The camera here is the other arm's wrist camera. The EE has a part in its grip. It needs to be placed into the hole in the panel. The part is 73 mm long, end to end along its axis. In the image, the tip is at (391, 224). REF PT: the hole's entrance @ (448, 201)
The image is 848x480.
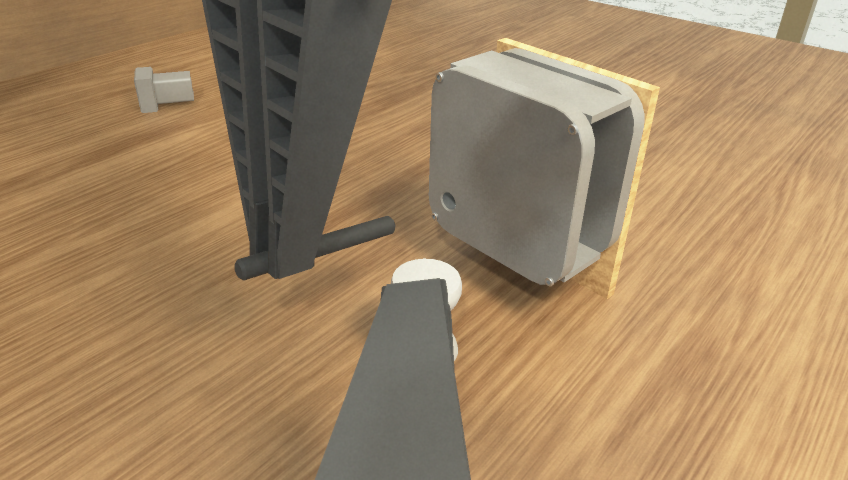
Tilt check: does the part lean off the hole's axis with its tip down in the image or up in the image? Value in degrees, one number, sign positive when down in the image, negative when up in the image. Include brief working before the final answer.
Tip at (391, 224)
50 mm back along its center line: (292, 254)
If it were straight, that would be at (295, 269)
The difference has a component of 15.0 px up in the image
At about 2.55 px/mm, that's 15.0 / 2.55 = 5.9 mm
Its back end leans asin(5.9 / 50) = 7° that way, so its tip points down in the image
Answer: +7
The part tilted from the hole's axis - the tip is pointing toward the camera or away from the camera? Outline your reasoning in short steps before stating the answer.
If it were straight, the part would be seen about 57° from end-on
It's seen about 54° from end-on
Its back end leans 57 - 54 = 3° toward the camera, so its tip points away from the camera
Answer: away
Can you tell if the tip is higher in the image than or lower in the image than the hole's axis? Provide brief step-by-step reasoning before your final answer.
Tip at (391, 224), hole at (448, 201)
Gap along the axis ≈ 32.6 mm
Pushed straight in, it lands at (443, 199)
Its miss has a component of 3.8 px up in the image
Scale that way ≈ 2.16 px/mm
Offset = 3.8 / 2.16 = 1.8 mm
Answer: higher
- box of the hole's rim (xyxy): [441, 192, 454, 210]
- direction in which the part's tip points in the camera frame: [0.74, -0.25, 0.63]
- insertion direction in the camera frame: [0.73, -0.37, 0.58]
